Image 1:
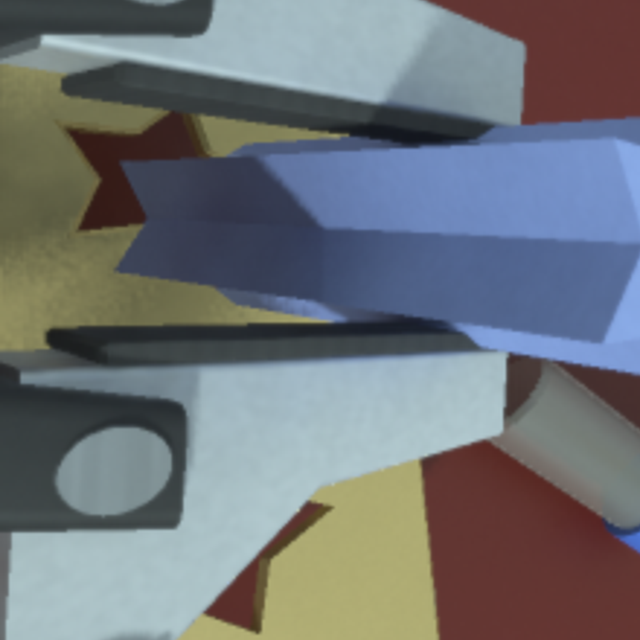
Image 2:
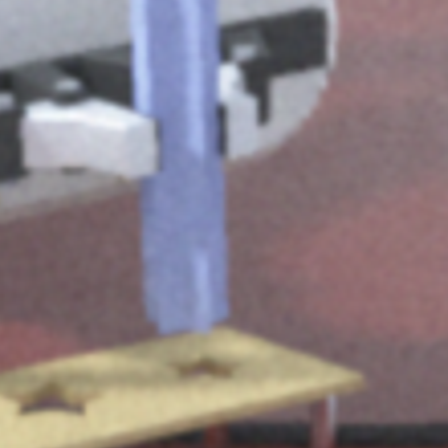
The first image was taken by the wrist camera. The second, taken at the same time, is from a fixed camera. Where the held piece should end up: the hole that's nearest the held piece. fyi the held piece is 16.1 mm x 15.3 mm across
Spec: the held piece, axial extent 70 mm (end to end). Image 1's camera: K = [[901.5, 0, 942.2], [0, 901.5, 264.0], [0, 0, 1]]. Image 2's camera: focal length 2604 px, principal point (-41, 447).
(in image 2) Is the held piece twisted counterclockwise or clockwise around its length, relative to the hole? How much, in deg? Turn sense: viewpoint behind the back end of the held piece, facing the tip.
clockwise, 6.5°
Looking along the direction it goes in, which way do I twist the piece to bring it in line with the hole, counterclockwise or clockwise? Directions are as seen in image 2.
Twist it 6.5° counterclockwise.
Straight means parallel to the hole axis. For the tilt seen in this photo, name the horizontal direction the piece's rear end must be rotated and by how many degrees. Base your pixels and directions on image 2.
Right, 3.8°
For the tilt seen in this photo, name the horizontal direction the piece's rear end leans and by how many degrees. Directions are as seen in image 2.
Left, 3.8°
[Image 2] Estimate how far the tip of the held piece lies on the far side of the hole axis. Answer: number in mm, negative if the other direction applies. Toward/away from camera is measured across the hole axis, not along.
-3.5
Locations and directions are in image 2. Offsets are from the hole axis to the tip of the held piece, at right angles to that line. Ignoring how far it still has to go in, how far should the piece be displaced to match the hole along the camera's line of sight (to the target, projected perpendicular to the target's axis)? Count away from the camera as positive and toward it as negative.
+3.5 mm
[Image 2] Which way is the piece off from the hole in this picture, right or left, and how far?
Left, 3.8 mm
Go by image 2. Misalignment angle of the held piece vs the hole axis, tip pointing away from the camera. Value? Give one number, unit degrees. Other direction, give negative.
3.4
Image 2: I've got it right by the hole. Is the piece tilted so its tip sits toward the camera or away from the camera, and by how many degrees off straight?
Tip away from the camera, 3.4°
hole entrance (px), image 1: (163, 178)
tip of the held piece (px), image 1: (209, 222)
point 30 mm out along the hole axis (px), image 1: (290, 144)
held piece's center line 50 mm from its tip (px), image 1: (505, 237)
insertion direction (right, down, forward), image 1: [-0.83, 0.04, 0.55]
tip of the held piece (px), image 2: (186, 322)
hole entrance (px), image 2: (204, 367)
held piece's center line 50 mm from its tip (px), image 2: (176, 74)
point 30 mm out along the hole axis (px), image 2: (209, 220)
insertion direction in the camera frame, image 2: [0.00, 0.95, 0.32]
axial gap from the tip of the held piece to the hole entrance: 10.1 mm
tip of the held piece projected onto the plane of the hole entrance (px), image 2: (184, 371)
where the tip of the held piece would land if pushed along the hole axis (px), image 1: (171, 229)
